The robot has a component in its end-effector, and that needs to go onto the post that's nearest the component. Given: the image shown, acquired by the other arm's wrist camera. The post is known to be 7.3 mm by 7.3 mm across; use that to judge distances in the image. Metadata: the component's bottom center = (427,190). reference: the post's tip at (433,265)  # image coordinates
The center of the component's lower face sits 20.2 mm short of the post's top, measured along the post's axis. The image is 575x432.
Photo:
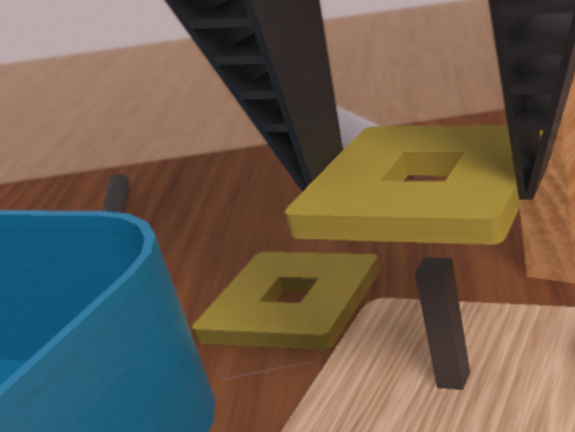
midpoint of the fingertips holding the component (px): (426,181)
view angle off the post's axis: 59°
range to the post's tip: 20.3 cm
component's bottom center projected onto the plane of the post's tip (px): (440,262)
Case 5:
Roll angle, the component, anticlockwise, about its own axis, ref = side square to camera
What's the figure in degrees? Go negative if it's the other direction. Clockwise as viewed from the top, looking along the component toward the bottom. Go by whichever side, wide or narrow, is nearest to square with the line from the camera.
-23
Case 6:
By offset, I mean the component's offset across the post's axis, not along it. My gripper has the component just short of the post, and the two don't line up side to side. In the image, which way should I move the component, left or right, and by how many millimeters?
Left, 1.7 mm
